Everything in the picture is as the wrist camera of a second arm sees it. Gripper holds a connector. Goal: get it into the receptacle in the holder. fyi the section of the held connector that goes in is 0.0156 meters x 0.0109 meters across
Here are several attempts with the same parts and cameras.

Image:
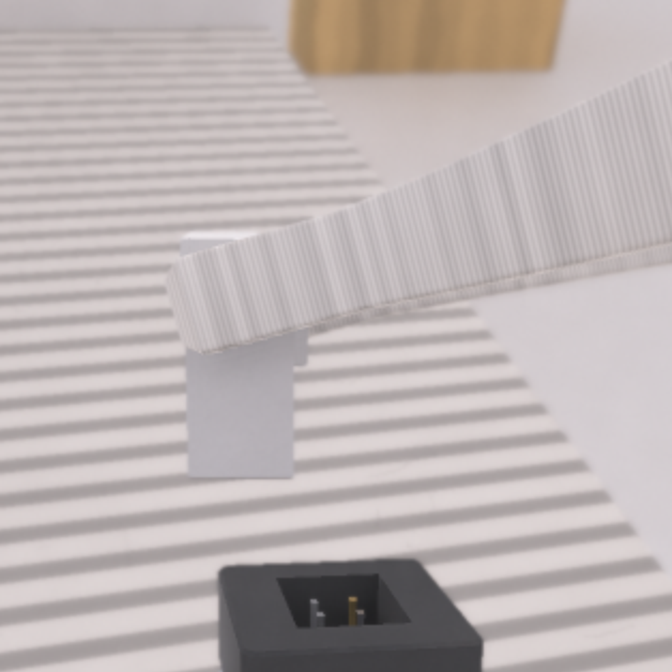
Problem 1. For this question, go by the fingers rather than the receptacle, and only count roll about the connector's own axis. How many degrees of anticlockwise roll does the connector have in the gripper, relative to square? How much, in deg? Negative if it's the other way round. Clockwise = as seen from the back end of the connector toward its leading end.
10
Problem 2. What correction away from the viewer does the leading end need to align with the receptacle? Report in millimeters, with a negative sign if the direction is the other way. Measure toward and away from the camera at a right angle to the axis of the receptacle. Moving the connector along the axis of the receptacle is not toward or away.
-12.3
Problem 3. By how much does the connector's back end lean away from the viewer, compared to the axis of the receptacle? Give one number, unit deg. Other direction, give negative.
0
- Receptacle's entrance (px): (340, 599)
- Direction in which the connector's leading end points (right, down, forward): [-0.02, 0.96, 0.29]

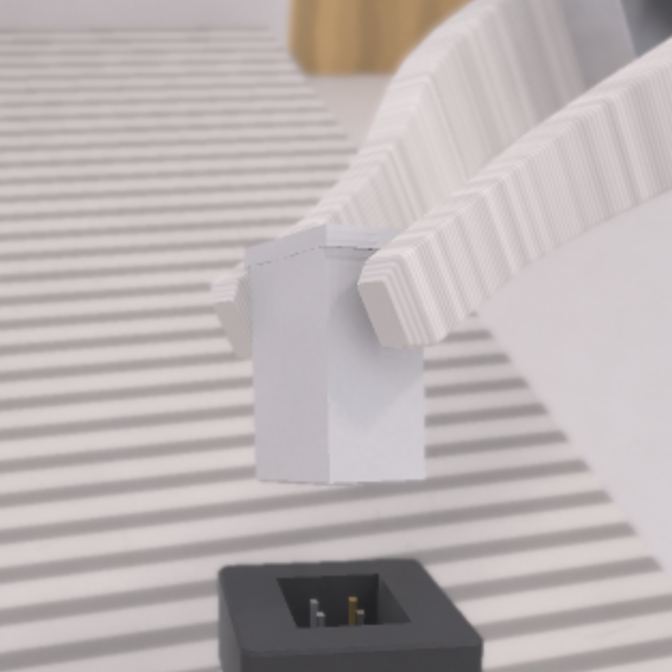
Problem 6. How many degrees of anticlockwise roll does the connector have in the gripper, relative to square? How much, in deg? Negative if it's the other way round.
-15
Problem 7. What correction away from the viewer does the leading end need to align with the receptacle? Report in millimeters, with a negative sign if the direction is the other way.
-2.4
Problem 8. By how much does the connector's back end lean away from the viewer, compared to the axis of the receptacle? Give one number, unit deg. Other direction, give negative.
11
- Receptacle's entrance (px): (340, 599)
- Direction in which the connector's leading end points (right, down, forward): [0.02, 0.99, 0.10]

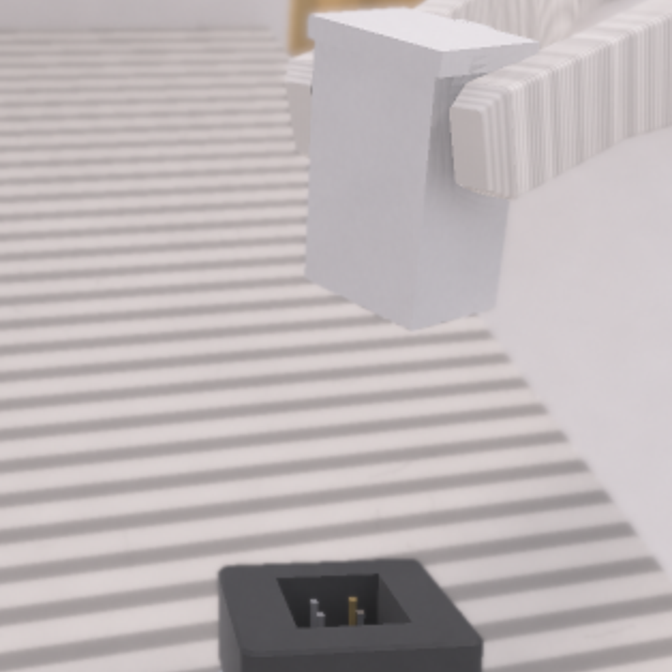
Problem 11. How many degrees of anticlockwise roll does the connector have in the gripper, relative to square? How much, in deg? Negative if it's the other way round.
-4
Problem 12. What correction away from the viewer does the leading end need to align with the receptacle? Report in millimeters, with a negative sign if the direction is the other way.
-1.1
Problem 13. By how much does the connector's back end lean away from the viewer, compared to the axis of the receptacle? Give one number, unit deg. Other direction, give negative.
-16
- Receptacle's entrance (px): (340, 599)
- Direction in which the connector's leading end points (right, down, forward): [-0.06, 0.84, 0.54]

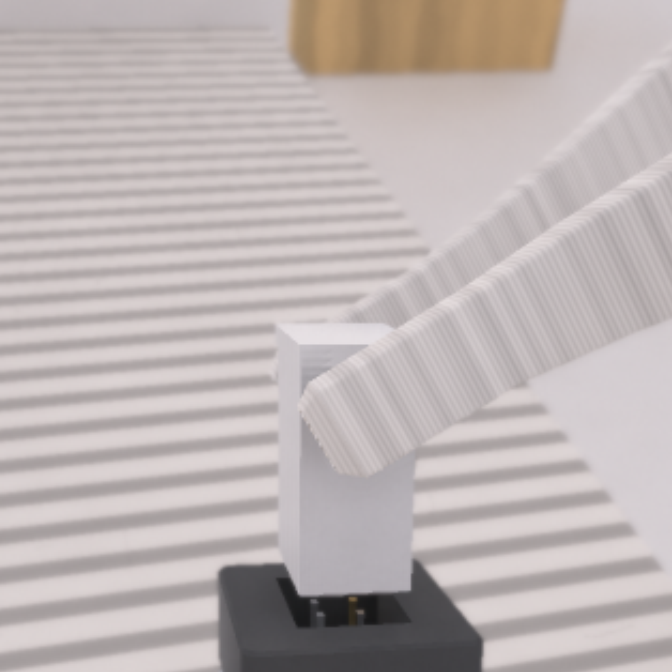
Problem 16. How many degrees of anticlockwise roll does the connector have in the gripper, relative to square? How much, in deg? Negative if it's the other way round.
0
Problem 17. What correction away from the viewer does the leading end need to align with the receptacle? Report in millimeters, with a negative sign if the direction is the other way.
0.0
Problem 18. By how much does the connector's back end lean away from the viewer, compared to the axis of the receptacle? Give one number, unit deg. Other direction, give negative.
0
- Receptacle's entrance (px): (340, 599)
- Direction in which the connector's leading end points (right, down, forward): [-0.02, 0.96, 0.29]

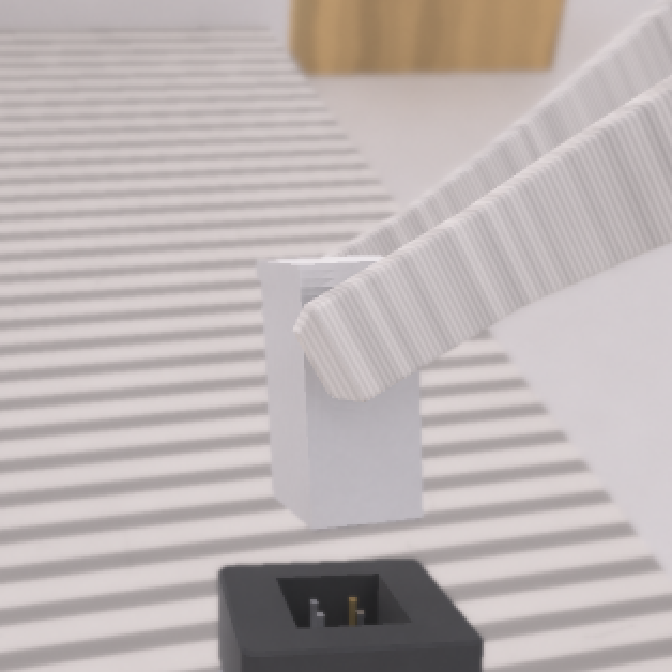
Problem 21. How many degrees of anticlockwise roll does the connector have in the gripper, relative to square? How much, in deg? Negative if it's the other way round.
5
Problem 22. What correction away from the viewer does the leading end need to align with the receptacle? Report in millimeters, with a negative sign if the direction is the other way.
1.6
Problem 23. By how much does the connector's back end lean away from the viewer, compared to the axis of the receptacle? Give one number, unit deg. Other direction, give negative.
1
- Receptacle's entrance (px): (340, 599)
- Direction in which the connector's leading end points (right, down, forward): [0.04, 0.96, 0.27]

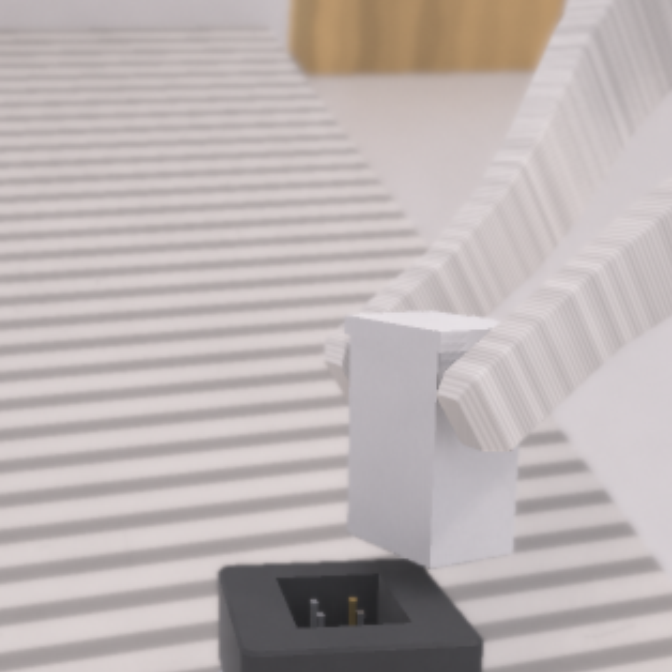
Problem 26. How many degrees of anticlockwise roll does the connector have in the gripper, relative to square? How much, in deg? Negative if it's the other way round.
0
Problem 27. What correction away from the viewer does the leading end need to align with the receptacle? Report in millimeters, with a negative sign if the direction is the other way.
-9.1
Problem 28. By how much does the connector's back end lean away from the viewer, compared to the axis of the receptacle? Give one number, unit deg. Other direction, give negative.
0
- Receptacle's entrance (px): (340, 599)
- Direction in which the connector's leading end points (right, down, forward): [-0.02, 0.96, 0.29]

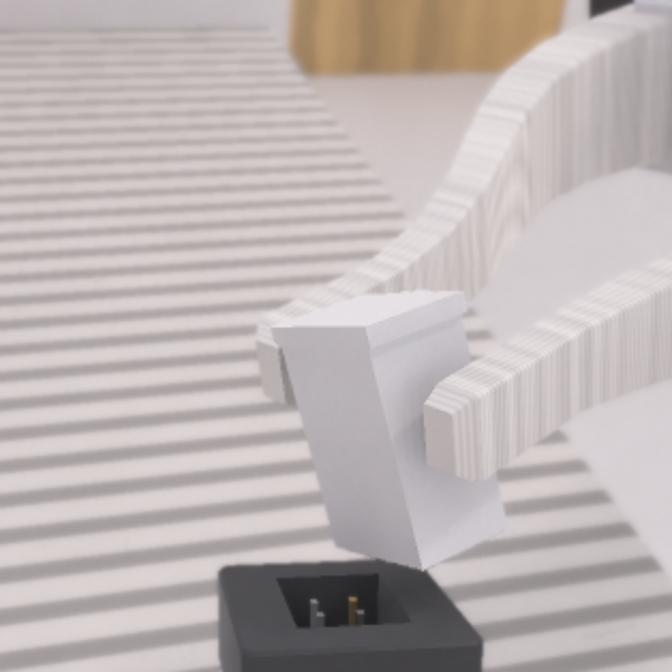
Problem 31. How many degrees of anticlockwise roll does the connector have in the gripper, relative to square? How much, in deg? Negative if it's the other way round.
-9
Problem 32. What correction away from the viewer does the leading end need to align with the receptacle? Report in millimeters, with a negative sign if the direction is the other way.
-1.4
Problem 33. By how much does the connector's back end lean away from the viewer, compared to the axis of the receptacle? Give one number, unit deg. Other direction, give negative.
-3
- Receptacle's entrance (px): (340, 599)
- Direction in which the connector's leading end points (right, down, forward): [0.24, 0.91, 0.33]

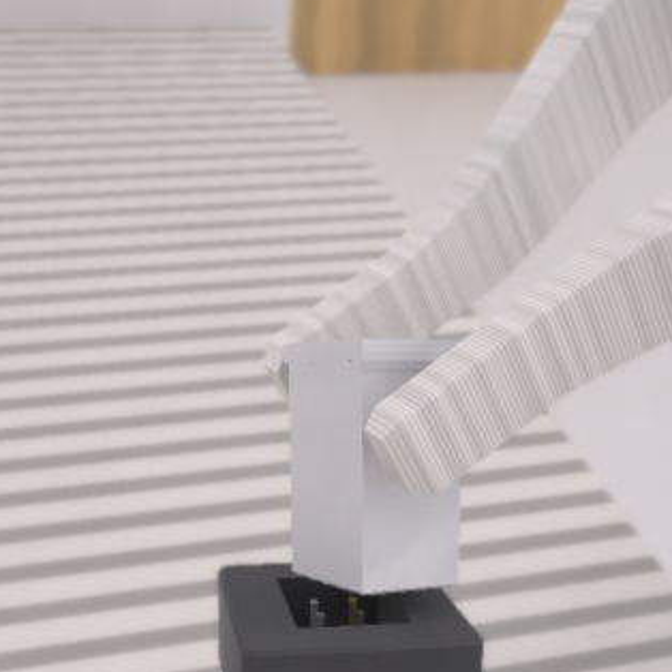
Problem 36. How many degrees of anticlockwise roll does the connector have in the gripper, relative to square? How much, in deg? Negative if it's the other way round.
-1
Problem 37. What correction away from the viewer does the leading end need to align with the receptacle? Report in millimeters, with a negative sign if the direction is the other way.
-0.5
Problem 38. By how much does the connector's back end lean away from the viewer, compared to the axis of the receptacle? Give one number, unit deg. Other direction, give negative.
8
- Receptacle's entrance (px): (340, 599)
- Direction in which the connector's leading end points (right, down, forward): [0.01, 0.99, 0.15]
